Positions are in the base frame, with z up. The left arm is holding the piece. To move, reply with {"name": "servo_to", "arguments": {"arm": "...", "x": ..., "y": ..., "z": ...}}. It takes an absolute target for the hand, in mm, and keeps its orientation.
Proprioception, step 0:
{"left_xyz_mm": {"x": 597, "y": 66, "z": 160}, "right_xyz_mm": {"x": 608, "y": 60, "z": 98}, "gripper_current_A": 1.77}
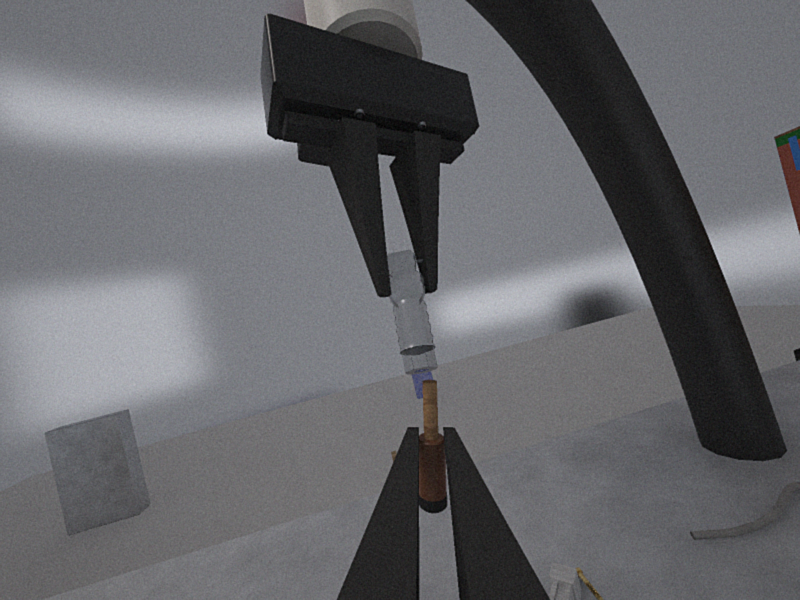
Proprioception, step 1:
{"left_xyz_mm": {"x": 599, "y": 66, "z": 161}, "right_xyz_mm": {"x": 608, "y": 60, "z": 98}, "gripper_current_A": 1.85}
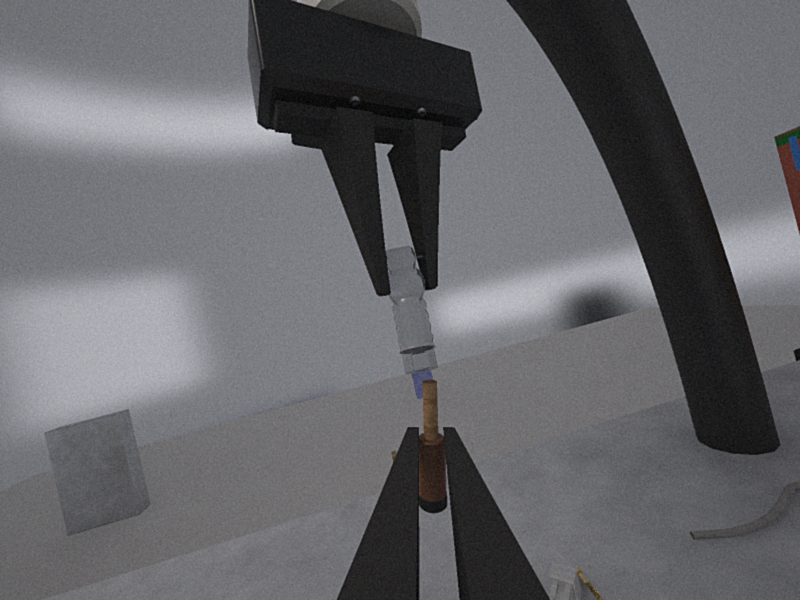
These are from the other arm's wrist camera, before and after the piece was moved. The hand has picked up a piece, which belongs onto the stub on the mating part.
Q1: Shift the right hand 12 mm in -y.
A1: {"name": "servo_to", "arguments": {"arm": "right", "x": 608, "y": 48, "z": 98}}

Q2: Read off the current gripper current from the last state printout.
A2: 1.85 A
